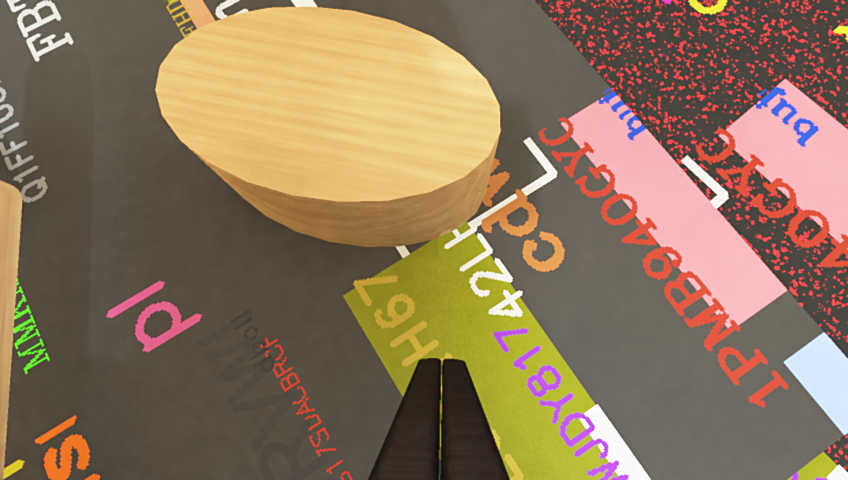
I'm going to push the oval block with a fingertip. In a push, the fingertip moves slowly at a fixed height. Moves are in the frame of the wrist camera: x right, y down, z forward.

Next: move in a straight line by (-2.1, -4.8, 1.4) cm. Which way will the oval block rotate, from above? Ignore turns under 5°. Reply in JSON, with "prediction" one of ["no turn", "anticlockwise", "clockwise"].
{"prediction": "no turn"}
